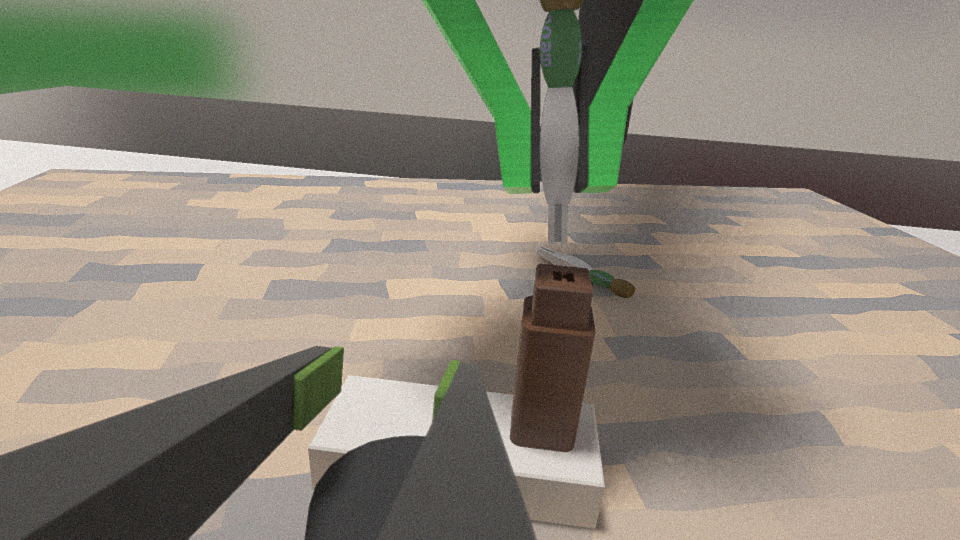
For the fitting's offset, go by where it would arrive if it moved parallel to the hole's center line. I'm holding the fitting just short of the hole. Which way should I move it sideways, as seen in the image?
Right.
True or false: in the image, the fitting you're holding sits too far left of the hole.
True
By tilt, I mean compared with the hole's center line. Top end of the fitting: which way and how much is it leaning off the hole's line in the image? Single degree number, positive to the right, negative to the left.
-6°
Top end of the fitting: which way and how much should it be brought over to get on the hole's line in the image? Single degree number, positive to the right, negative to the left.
6°
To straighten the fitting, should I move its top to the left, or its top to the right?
Top to the right
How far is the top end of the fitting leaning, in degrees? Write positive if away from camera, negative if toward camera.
+3°
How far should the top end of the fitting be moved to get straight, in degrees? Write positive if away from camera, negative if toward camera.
-3°
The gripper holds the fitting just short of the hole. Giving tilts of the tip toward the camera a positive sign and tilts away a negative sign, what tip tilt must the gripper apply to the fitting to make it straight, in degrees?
-3°
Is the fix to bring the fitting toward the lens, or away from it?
Toward the lens, 2.5 mm.
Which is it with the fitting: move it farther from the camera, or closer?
Move it closer to the camera, 2.5 mm.
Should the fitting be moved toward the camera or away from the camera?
toward the camera
